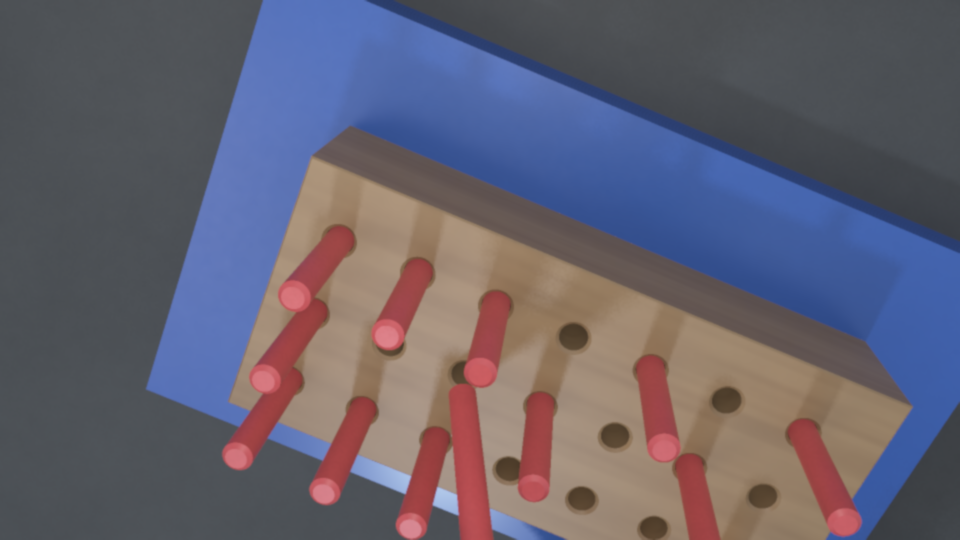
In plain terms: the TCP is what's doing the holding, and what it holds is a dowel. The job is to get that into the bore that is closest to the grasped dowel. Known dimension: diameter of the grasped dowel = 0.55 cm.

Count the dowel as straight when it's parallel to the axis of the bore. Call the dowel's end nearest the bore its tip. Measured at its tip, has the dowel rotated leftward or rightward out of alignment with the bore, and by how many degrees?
Leftward, 14°

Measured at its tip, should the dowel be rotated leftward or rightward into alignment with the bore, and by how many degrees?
Rightward, 14°

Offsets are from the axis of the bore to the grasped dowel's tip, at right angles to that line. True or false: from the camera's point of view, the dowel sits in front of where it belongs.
False

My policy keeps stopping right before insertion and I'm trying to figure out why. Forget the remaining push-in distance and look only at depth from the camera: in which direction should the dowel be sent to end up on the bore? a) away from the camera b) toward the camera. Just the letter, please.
b

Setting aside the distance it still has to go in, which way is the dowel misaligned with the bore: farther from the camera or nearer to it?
Farther

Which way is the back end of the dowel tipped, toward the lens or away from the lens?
Away from the lens
